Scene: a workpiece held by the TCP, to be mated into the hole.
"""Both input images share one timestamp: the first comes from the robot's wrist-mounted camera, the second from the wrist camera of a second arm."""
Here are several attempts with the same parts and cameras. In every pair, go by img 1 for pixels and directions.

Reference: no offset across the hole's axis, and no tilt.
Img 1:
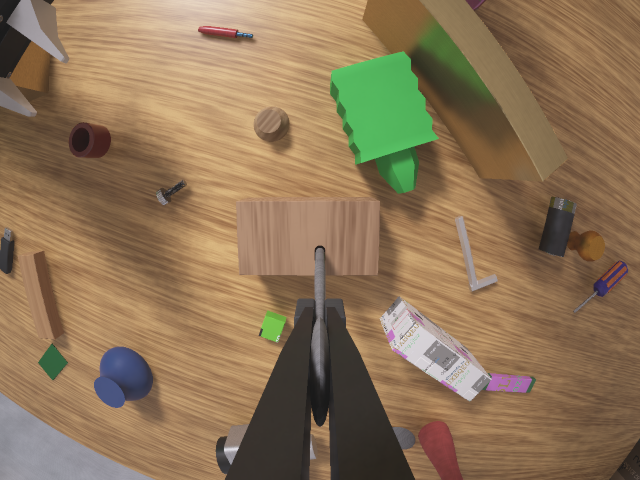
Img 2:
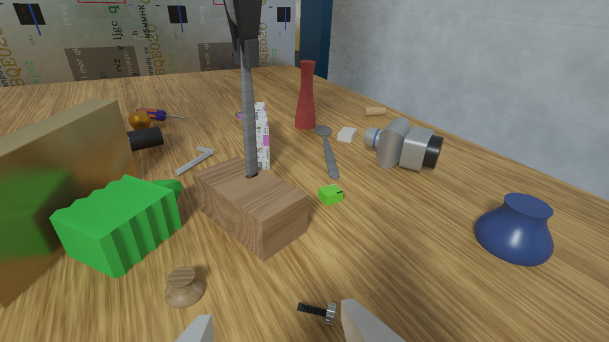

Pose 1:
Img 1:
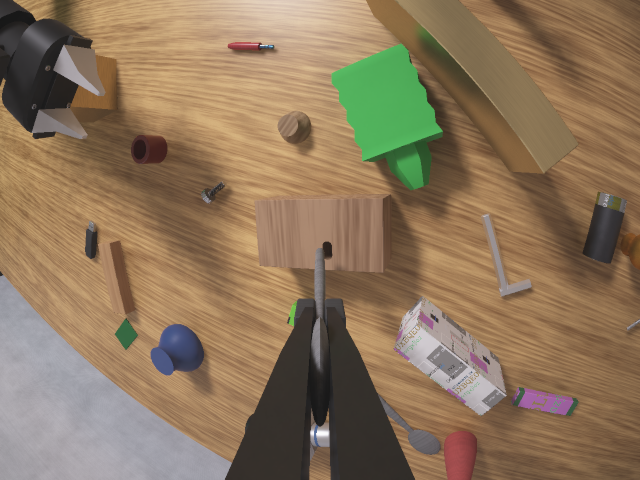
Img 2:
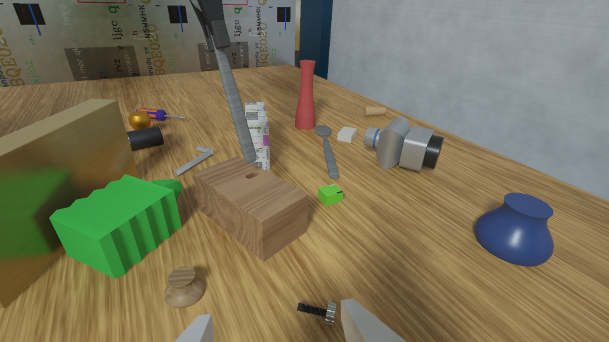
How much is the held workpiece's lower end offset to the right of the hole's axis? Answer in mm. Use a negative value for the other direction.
-0.6
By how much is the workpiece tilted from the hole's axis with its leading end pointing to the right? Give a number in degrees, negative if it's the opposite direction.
-19
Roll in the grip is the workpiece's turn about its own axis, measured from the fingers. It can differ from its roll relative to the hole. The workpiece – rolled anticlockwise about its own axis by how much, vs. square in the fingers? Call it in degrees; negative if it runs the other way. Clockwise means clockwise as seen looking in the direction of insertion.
0
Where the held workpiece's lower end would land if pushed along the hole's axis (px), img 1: (326, 250)
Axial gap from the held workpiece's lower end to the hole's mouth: 14.1 mm

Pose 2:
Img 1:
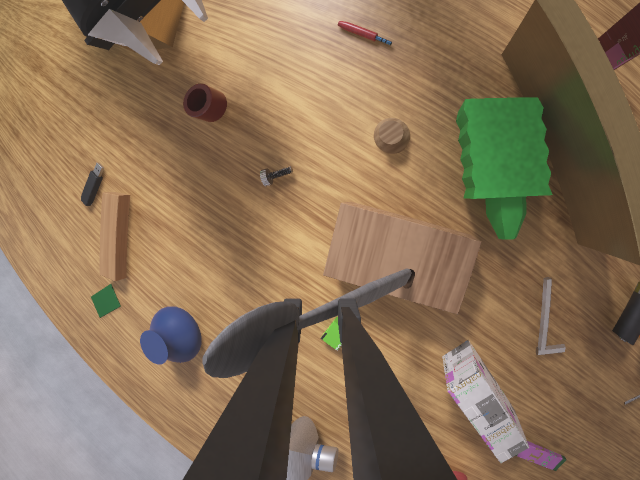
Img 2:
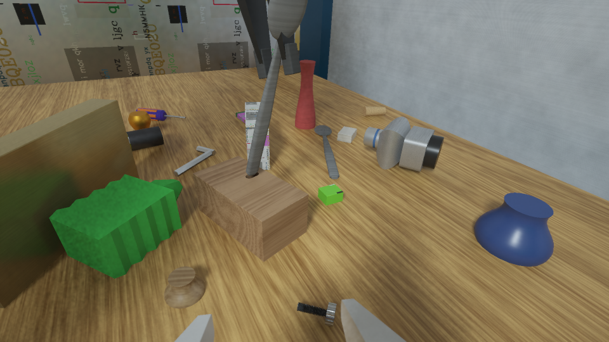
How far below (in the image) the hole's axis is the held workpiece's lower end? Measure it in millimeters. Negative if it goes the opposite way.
-2.4
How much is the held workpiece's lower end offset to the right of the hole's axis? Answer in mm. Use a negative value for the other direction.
-1.0
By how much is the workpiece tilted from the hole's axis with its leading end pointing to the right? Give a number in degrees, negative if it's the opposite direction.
18
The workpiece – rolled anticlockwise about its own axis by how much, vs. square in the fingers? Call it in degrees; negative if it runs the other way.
-26
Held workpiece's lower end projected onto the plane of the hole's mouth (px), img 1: (406, 275)
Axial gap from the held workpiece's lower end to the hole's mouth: 2.8 mm
